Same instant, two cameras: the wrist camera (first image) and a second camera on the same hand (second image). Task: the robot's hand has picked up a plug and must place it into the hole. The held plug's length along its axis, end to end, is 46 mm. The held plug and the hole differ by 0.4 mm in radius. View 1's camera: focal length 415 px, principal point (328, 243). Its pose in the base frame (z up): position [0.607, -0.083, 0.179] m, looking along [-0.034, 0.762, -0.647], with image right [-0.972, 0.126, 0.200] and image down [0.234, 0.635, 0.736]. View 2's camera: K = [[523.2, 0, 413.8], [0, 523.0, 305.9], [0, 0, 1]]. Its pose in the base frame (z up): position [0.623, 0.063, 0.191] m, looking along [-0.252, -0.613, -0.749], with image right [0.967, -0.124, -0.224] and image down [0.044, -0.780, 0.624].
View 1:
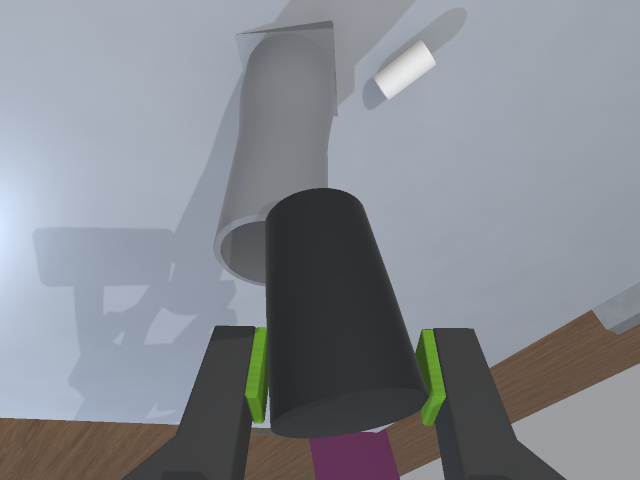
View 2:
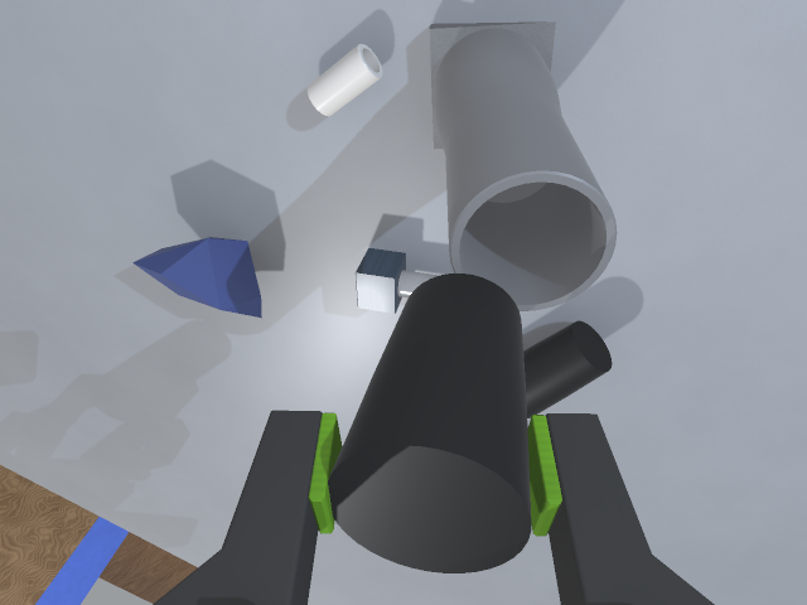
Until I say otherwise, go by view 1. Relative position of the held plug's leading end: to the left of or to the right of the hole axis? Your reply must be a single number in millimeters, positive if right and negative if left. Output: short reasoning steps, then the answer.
Tip at (315, 224), hole at (271, 255)
Gap along the axis ≈ 3.6 mm
Pushed straight in, it lands at (315, 213)
Its miss has a component of 41.4 px right
Scale that way ≈ 3.74 px/mm
Offset = 41.4 / 3.74 = 11.1 mm
So: 11.1
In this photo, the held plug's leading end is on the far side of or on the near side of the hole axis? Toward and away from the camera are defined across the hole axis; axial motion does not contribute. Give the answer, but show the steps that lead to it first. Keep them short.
View 1: tip at (315, 224), hole at (271, 255)
View 2: tip at (461, 324), hole at (531, 249)
Let g be the gap along the axis, d the offset away from view 1's camera, and s the offset to the right in view 1
s ≈ 11.1 mm
In view 1 it looks -8.8 mm out along the axis: 0.78 g + 0.62 d - 0.04 s = -8.8
In view 2 it looks 11.4 mm out along the axis: 0.56 g - 0.74 d - 0.37 s = 11.4
Solving: g = 3.7 mm, d = -18.1 mm
So: near side
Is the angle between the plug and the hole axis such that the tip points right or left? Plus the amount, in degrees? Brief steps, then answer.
Tip at (315, 224)
30 mm back along its center line: (336, 336)
If it were straight, that would be at (313, 333)
The difference has a component of 23.5 px right
At about 4.92 px/mm, that's 23.5 / 4.92 = 4.8 mm
Its back end leans asin(4.8 / 30) = 9° that way, so its tip points left
So: 9 deg left
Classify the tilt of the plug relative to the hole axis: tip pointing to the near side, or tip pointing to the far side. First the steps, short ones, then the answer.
If it were straight, the plug would be seen about 47° from end-on
It's seen about 51° from end-on
Its back end leans 51 - 47 = 4° to the far side, so its tip points to the near side
So: near side
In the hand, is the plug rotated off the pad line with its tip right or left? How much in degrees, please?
10 deg left
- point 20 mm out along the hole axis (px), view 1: (264, 317)
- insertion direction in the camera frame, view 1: [-0.01, -0.76, 0.65]
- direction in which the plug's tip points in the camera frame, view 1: [-0.16, -0.79, 0.59]
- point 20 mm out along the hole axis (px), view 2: (549, 314)
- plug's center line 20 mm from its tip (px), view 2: (449, 389)
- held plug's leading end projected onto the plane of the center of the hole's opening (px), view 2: (460, 313)
